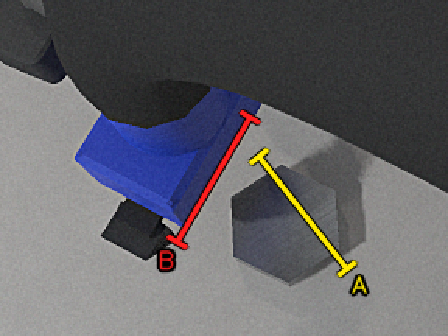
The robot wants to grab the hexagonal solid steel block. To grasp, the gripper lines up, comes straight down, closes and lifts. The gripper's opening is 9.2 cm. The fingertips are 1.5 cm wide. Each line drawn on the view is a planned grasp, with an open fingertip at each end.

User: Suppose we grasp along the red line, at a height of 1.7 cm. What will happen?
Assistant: The fingers miss it, and close on air.
